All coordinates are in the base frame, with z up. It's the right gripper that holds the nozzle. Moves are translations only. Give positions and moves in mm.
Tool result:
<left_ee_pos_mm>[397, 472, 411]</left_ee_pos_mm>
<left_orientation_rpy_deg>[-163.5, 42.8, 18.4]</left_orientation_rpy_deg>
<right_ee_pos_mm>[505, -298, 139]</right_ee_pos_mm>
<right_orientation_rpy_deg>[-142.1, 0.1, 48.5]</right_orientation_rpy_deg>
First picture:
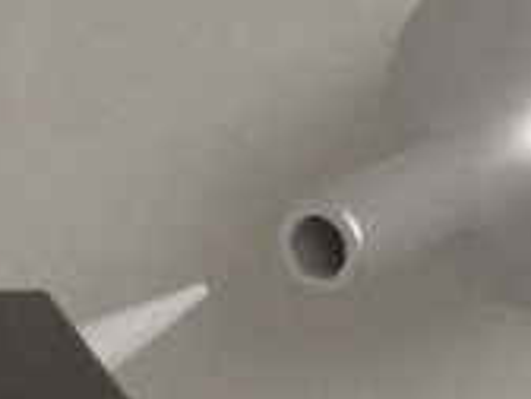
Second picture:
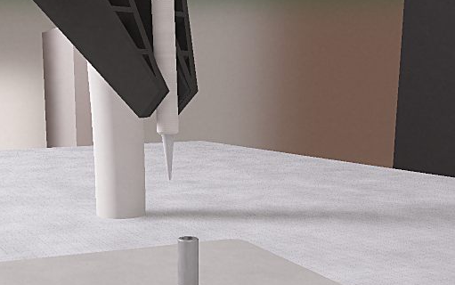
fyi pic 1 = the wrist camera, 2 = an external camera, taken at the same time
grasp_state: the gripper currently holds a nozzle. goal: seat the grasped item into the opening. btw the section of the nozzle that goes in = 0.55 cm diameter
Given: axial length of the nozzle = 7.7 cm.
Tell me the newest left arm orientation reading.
[-163.5, 42.8, 18.4]

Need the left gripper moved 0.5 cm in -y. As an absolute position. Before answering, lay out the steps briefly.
Now at [397, 472, 411]
Move by [0, -5, 0]
x: 397 + 0 = 397
y: 472 - 5 = 467
z: 411 + 0 = 411
=> [397, 467, 411]
